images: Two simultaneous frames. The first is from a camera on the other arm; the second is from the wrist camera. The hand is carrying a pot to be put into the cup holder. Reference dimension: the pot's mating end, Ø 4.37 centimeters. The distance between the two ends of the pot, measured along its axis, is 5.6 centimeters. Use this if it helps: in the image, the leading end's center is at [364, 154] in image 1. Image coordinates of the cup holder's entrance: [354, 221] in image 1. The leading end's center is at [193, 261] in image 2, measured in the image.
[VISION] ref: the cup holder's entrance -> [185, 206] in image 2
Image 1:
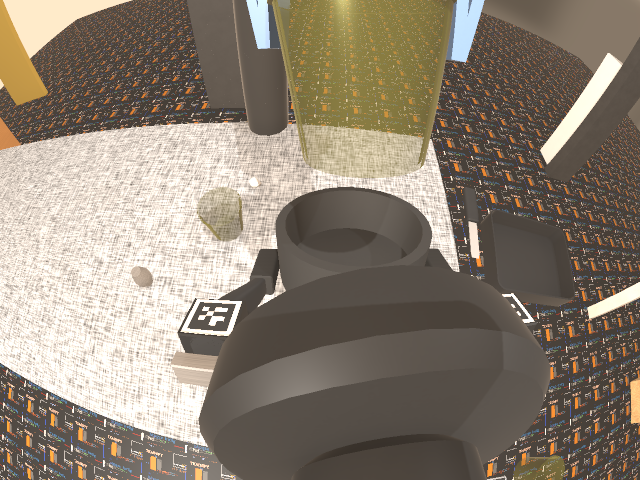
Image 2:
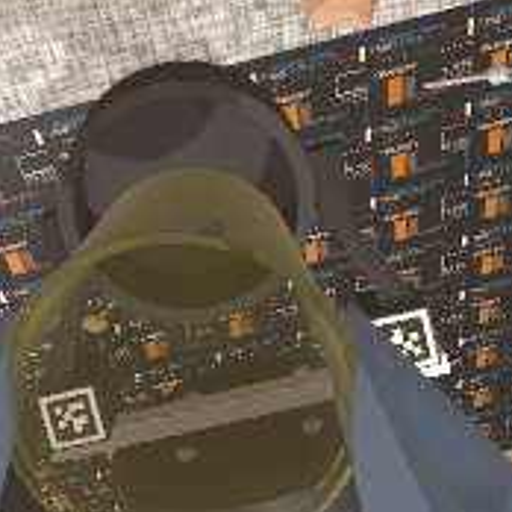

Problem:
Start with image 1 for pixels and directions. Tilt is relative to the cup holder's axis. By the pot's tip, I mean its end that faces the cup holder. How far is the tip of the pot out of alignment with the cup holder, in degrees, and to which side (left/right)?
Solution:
2 degrees, right
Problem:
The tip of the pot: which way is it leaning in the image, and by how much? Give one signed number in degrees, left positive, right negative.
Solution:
-2°
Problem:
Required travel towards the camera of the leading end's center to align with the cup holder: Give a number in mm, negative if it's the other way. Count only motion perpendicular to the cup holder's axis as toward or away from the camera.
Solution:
-1.9
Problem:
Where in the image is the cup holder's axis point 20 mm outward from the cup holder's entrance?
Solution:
[357, 176]
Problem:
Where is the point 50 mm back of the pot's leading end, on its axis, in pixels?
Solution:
[363, 13]
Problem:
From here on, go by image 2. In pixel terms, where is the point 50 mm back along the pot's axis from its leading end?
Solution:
[181, 386]
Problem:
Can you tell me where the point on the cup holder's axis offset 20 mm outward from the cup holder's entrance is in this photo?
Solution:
[185, 237]
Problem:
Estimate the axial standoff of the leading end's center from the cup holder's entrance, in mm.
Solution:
29.8 mm
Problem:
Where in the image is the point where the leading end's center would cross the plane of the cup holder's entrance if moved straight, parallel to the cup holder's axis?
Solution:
[193, 212]
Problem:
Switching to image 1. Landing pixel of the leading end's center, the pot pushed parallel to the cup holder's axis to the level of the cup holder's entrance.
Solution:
[358, 223]
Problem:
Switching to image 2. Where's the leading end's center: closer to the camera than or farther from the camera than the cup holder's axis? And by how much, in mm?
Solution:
farther, 1.6 mm
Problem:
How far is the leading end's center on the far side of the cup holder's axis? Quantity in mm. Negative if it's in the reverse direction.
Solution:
1.6
